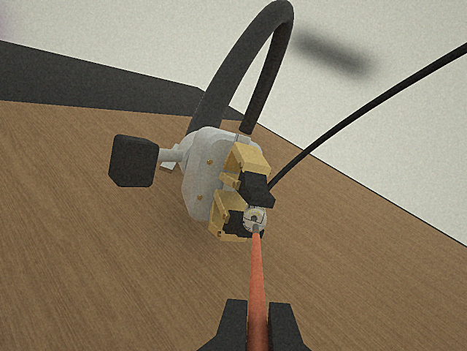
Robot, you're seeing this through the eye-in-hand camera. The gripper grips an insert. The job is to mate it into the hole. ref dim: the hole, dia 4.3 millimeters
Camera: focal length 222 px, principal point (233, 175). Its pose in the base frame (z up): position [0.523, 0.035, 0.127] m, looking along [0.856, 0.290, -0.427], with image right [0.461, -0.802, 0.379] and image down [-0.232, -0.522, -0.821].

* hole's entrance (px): (254, 218)
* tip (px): (255, 226)
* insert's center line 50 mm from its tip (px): (256, 296)
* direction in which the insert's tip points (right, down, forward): [0.09, -0.35, 0.93]
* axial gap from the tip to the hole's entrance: 8.2 mm
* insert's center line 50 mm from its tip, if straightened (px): (257, 280)
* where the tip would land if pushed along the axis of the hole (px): (255, 220)
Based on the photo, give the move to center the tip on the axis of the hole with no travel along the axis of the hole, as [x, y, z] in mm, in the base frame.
[-0.3, 1.5, 0.8]
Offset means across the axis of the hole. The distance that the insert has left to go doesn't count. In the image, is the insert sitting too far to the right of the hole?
Yes
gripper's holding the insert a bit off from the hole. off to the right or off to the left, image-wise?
to the right
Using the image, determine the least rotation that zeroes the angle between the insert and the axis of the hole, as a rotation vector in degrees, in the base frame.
[-3, 7, -3]
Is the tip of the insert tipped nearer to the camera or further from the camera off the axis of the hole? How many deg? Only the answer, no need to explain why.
nearer, 9°
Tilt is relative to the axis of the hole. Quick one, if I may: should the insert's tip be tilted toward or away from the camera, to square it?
Away
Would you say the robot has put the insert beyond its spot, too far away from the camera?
Yes
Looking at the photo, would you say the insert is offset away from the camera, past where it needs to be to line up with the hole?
Yes
